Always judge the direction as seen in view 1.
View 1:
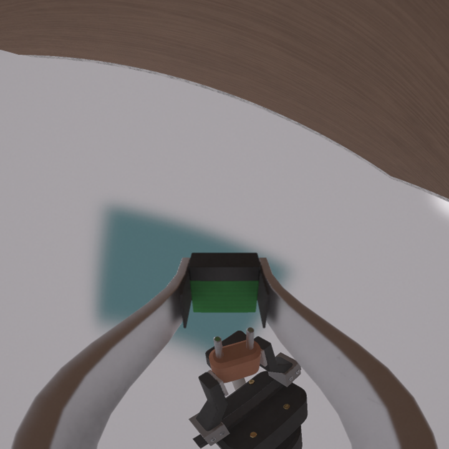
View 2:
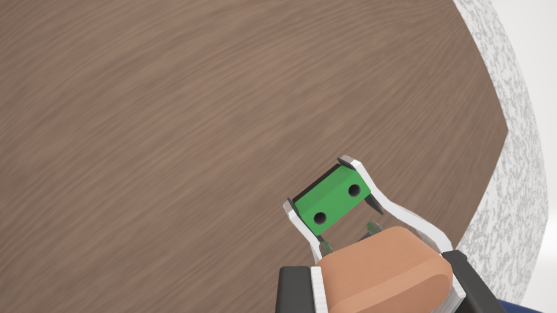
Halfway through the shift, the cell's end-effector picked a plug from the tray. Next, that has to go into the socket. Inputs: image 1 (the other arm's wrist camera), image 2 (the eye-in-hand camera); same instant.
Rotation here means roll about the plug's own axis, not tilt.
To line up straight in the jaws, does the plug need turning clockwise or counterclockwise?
Counterclockwise
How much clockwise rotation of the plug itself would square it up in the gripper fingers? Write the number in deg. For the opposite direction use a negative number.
-22
